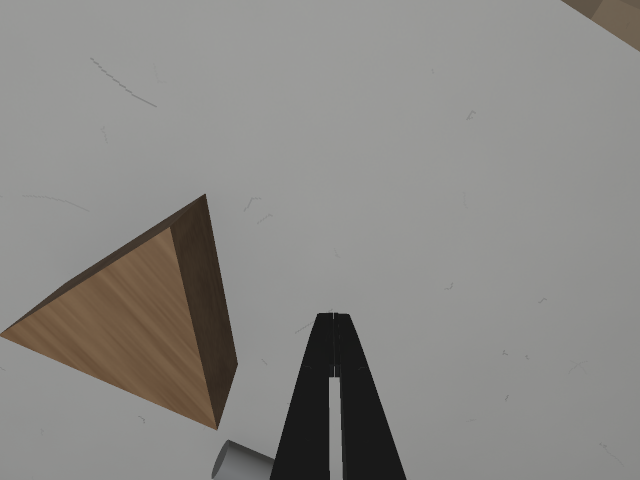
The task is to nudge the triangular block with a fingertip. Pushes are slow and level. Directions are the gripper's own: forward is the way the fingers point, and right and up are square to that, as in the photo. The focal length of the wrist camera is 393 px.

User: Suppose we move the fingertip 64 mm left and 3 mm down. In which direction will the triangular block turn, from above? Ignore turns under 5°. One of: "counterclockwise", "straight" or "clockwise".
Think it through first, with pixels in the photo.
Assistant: The push goes from [333, 317] to [162, 319].
In the photo, it goes mostly left.
The center of mass is at [152, 309]. Projected to the push's height, it's at [163, 294].
The push's line passes below the center of mass.
Pushing left, below the center of mass, turns it clockwise.
Answer: clockwise
